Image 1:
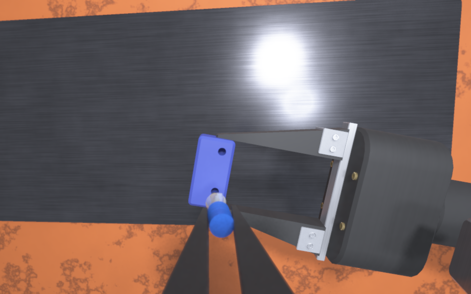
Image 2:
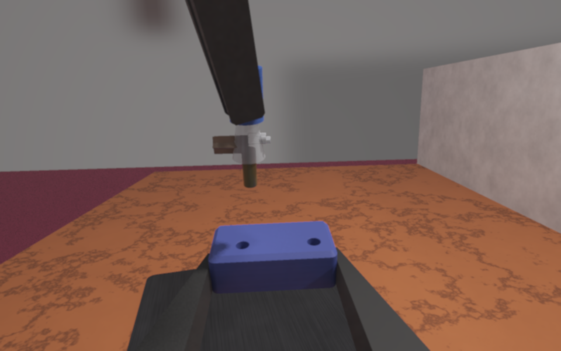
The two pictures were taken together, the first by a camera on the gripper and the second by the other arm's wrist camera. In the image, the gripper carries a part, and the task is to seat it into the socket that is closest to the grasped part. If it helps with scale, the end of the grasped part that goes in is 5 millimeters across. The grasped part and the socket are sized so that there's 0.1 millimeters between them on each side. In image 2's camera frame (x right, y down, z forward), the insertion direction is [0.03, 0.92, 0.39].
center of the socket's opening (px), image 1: (214, 191)
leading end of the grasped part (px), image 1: (214, 196)
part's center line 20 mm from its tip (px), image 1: (217, 208)
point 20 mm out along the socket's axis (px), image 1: (215, 201)
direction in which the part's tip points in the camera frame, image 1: [-0.14, -0.15, 0.98]
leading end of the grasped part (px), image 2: (250, 184)
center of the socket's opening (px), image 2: (242, 244)
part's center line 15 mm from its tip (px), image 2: (248, 146)
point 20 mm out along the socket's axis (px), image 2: (238, 198)
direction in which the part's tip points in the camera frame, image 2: [0.01, 0.89, 0.46]
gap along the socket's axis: 0.0246 m
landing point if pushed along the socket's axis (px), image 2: (254, 242)
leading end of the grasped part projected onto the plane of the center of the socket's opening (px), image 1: (214, 184)
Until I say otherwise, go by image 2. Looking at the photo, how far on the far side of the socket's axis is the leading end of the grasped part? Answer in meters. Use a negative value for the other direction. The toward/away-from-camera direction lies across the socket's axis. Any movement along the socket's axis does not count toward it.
+0.0010
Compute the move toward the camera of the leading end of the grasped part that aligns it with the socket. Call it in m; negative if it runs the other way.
+0.0010
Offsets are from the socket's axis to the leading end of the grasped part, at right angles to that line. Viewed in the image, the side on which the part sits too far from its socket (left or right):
Right
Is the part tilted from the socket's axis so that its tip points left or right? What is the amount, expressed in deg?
left, 0.6°
